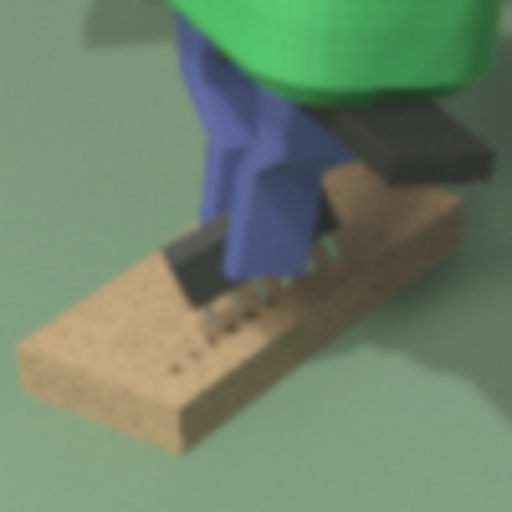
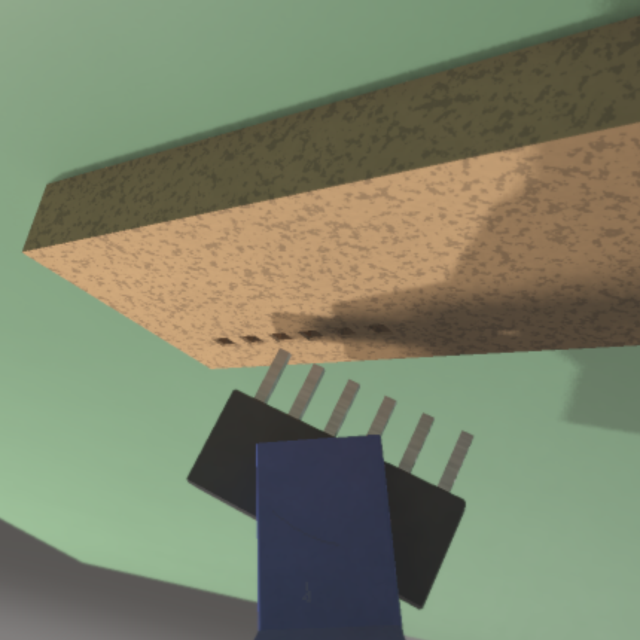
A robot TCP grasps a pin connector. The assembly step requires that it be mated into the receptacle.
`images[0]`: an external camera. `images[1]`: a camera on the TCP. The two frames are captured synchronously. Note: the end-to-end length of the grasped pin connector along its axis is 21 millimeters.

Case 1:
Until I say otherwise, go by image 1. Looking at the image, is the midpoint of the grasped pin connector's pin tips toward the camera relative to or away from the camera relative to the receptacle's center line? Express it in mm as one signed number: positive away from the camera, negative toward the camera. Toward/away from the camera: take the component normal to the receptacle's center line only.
3.8

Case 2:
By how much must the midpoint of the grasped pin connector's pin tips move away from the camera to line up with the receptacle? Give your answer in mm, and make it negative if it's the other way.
-3.8

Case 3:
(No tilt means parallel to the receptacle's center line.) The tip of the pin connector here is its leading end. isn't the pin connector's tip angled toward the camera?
no

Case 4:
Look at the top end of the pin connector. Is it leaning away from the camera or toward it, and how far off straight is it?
Toward the camera, 10 degrees

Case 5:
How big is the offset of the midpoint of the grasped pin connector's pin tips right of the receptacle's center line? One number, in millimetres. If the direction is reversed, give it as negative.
10.4

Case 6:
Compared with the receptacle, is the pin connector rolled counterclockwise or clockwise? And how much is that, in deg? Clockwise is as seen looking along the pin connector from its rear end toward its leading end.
27° clockwise

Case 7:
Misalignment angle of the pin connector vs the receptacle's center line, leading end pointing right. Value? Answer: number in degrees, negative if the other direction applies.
14

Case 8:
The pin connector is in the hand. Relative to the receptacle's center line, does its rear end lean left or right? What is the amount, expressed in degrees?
14° left
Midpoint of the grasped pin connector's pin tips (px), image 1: (275, 290)
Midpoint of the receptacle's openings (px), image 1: (223, 334)
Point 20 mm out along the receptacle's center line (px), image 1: (214, 245)
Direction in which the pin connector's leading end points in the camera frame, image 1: [0.18, 0.75, 0.64]
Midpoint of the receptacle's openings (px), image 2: (296, 336)
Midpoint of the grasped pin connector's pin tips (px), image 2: (372, 391)
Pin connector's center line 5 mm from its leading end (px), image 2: (356, 425)
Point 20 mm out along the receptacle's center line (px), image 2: (267, 483)
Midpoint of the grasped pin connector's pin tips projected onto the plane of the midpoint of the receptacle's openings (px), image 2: (379, 347)
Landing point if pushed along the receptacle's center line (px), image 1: (278, 317)

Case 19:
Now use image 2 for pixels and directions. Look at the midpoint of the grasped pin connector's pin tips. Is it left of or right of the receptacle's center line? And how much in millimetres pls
11.0 mm right
